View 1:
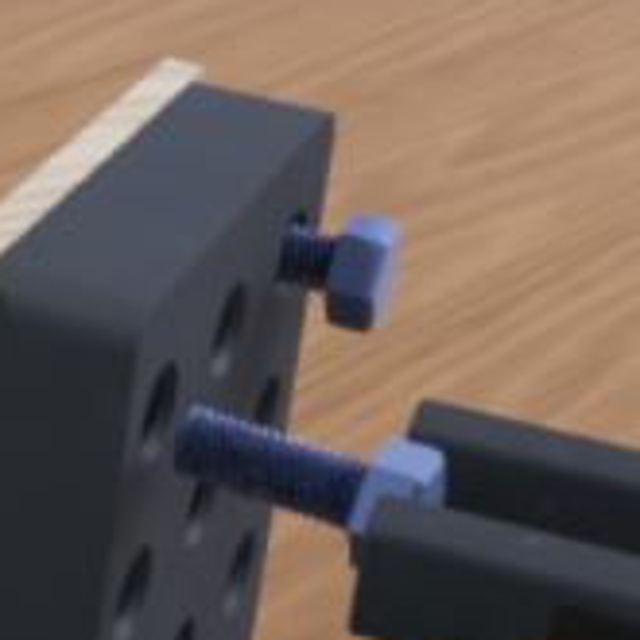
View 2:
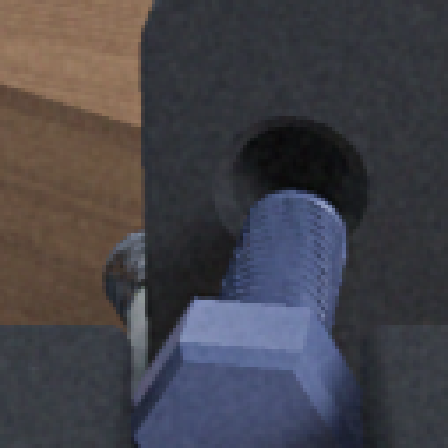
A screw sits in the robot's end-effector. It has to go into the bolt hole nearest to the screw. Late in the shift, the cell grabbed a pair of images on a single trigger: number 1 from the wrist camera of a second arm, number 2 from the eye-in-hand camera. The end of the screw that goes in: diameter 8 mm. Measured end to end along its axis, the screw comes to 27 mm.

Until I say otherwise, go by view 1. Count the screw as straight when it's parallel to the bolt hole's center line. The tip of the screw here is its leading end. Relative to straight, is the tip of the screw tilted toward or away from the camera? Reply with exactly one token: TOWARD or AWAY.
AWAY
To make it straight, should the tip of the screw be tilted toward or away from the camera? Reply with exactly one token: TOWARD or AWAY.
TOWARD
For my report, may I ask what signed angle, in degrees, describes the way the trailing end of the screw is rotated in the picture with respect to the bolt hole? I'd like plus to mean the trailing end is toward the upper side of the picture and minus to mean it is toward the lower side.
-2°
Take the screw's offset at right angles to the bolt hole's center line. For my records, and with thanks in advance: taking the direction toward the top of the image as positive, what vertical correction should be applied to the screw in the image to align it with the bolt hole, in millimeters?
+1.8 mm
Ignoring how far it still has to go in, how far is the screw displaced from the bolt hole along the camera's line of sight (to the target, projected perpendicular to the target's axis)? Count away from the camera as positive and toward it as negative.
+1.5 mm
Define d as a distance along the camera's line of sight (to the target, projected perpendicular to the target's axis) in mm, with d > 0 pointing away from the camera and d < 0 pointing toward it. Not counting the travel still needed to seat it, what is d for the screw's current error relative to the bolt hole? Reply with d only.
1.5
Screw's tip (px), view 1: [185, 439]
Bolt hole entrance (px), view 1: [158, 413]
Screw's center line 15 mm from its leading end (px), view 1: [318, 483]
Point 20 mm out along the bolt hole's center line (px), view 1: [341, 466]
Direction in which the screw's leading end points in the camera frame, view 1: [-0.83, -0.25, 0.50]
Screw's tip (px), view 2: [294, 237]
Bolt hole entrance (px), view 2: [290, 189]
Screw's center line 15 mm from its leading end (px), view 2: [266, 343]
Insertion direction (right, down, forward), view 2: [0.07, -0.32, 0.94]
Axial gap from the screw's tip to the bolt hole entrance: 3.2 mm
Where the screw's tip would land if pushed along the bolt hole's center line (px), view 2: [296, 217]
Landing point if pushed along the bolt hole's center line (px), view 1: [157, 430]
